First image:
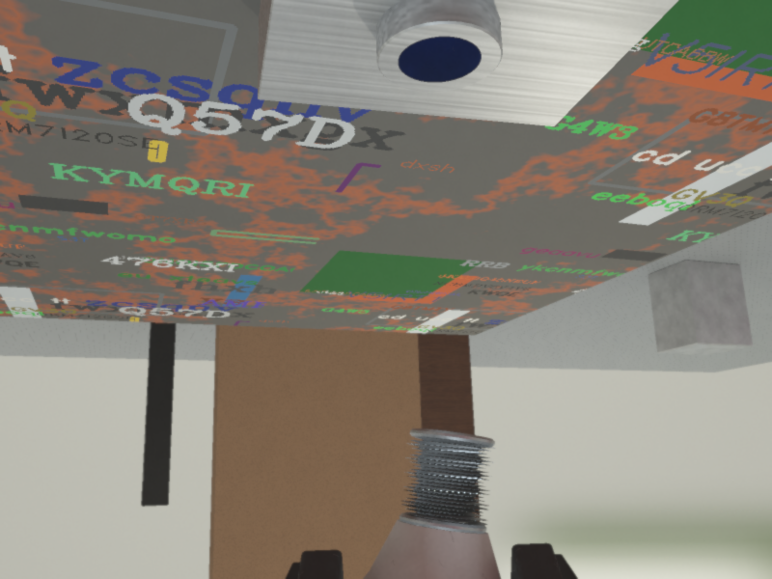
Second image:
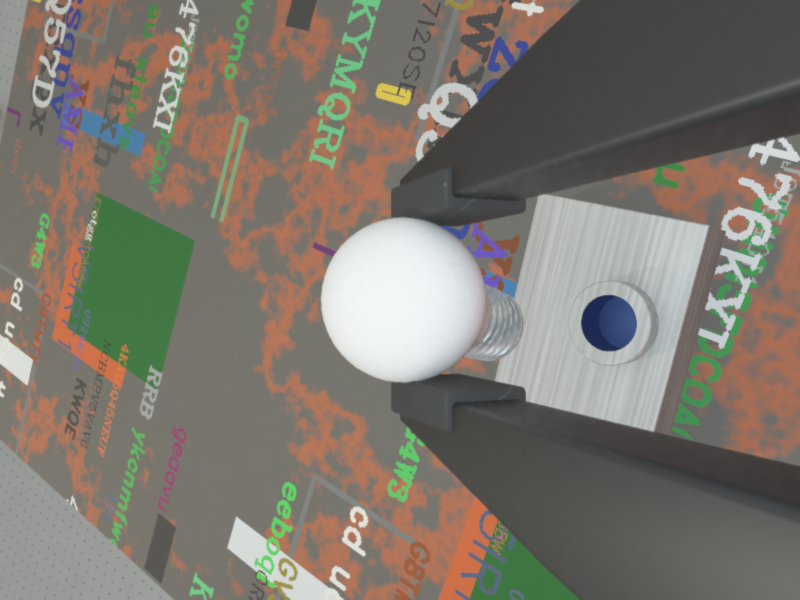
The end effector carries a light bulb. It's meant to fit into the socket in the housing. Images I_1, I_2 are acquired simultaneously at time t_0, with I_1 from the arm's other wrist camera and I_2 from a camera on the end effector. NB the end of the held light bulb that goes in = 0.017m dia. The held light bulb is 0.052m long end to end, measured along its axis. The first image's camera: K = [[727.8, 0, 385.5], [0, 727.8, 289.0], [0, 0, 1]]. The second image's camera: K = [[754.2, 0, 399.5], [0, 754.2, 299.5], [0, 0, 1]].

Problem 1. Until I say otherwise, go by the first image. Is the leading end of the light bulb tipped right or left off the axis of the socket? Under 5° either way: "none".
right

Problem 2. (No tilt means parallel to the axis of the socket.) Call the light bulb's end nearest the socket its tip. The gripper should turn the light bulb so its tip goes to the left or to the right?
So the tip goes to the left.

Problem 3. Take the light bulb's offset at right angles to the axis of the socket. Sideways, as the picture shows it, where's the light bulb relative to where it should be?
Too far left

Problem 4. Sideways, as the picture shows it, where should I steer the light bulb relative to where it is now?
Further right

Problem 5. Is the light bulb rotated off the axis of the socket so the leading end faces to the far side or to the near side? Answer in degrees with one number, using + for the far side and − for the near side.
0
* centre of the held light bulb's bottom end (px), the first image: (452, 434)
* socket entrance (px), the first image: (439, 60)
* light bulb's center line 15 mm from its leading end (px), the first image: (443, 515)
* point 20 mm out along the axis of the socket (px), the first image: (444, 144)
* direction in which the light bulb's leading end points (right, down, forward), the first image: [0.13, -0.96, 0.23]
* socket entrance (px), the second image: (608, 323)
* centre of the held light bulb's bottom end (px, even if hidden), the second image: (492, 325)
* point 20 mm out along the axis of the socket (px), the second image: (585, 324)
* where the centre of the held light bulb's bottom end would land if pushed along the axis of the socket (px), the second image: (608, 318)
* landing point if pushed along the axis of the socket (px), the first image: (432, 61)

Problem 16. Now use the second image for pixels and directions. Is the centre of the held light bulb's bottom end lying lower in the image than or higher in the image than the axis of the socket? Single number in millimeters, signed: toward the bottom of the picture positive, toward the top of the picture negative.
-1.5

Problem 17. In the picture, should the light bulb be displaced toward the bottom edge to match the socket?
Yes
